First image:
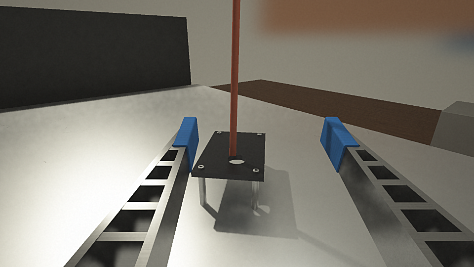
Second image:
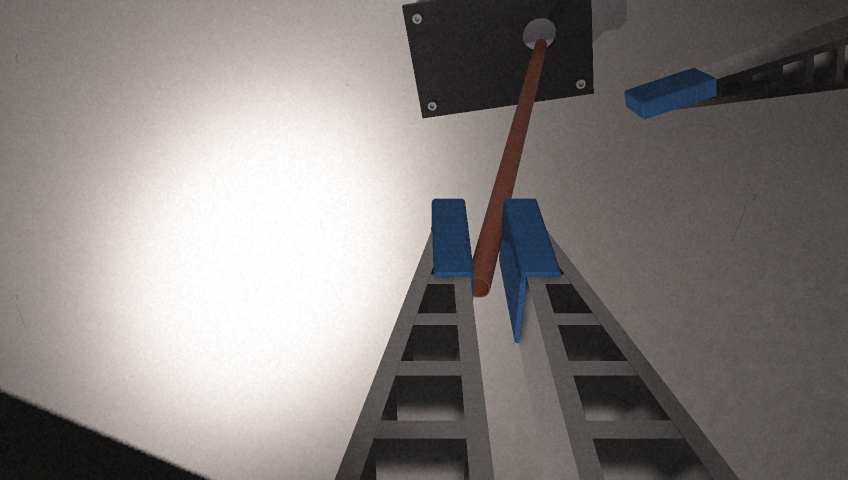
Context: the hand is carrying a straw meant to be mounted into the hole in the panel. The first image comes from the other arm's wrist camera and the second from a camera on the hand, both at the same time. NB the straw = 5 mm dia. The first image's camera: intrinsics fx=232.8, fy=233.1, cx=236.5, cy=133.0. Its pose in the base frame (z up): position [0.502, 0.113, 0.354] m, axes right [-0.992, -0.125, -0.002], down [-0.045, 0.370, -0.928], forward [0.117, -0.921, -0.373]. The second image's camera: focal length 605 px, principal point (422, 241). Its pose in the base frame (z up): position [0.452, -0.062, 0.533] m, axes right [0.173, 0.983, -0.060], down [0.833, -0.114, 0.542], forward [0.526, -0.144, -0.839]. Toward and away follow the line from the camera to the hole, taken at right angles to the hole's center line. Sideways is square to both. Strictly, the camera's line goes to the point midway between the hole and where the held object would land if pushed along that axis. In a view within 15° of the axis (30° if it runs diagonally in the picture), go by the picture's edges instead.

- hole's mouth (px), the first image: (236, 159)
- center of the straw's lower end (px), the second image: (540, 45)
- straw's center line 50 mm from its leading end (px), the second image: (530, 85)
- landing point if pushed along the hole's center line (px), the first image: (232, 158)
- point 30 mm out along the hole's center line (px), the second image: (548, 55)
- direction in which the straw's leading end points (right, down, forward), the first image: [-0.03, 0.98, 0.21]
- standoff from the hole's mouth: 3.1 mm

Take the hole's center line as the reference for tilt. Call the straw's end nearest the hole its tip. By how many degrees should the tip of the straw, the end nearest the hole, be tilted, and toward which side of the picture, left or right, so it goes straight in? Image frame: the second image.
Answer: 10° to the left

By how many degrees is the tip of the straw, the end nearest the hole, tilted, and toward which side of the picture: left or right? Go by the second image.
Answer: 10° to the right
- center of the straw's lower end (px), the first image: (232, 155)

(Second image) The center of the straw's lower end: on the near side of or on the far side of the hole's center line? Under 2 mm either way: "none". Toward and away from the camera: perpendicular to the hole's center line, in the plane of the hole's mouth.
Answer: far side

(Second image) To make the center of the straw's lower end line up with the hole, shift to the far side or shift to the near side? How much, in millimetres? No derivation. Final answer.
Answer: near side, 3.0 mm
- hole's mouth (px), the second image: (539, 35)
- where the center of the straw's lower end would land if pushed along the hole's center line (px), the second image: (540, 43)
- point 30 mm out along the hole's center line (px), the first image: (236, 121)
